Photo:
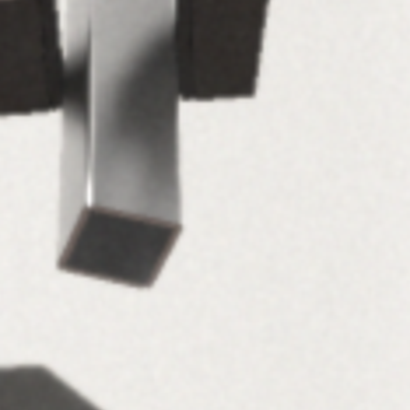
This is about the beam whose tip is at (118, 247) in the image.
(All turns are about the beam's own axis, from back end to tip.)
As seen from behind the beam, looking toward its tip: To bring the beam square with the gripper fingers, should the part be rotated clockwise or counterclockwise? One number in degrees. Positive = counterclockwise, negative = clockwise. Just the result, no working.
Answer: -21
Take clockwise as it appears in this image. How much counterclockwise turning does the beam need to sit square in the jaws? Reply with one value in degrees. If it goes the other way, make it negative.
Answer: 21
